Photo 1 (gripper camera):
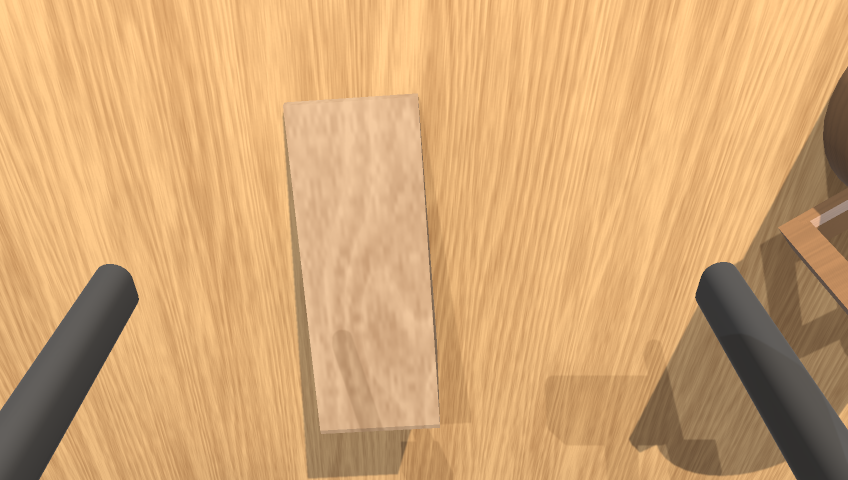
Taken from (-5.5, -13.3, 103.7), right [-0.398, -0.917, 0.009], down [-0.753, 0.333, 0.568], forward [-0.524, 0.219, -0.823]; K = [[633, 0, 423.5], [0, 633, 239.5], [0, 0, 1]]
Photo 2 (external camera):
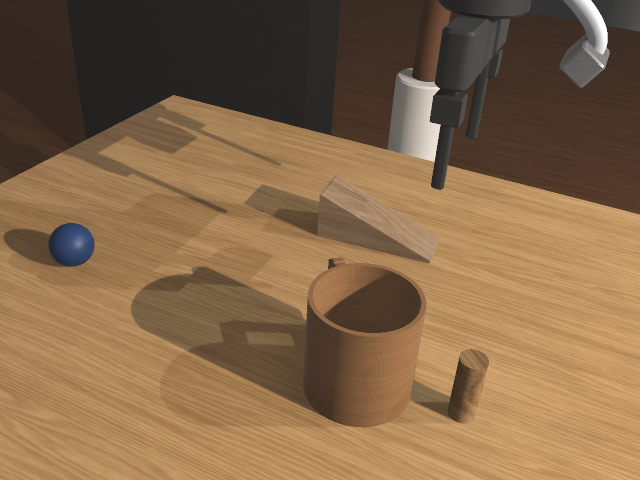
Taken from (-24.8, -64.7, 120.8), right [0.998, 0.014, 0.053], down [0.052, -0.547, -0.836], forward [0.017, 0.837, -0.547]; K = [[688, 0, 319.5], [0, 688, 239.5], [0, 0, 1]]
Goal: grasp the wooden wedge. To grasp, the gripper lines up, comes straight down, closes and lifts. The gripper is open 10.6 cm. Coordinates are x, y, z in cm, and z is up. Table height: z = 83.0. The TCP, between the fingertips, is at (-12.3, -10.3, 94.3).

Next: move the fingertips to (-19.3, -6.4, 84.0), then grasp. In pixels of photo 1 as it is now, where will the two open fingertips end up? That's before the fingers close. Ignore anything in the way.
(263, 279) and (532, 278)

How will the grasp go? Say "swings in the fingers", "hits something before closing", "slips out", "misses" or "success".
success
